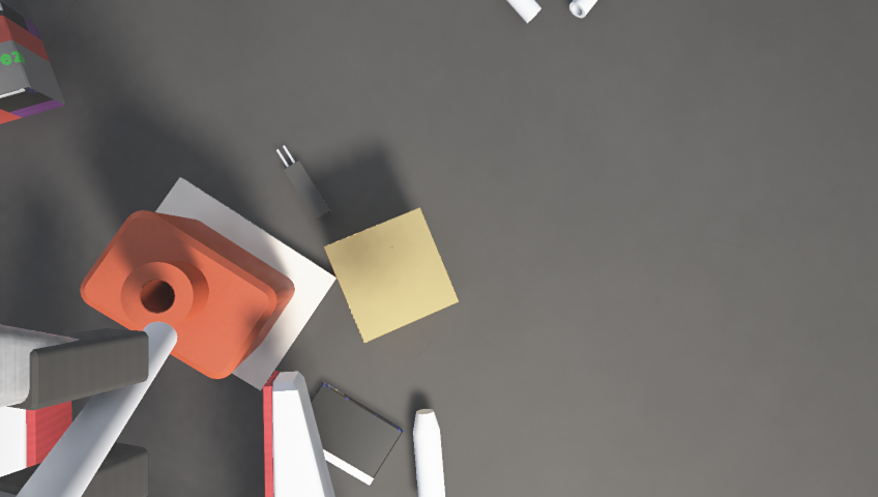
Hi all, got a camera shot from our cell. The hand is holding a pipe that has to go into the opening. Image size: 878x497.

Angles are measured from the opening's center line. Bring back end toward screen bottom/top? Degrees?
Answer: Toward screen top, 19.1°
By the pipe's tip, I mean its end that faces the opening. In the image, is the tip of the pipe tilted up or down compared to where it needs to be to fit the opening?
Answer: up
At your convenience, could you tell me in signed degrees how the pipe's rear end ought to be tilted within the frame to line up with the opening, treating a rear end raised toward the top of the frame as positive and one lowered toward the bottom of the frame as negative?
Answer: +19.1°
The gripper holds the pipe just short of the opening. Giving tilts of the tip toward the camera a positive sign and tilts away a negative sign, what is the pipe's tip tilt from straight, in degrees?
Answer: +7.0°
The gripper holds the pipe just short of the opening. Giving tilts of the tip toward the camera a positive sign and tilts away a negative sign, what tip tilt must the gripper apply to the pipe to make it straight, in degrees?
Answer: -7.0°
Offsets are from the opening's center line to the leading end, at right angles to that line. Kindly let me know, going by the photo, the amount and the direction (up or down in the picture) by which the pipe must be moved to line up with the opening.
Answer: Up, 8.7 mm
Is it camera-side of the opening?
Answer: Yes.
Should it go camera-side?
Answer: No.
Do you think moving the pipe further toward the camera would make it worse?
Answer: Yes
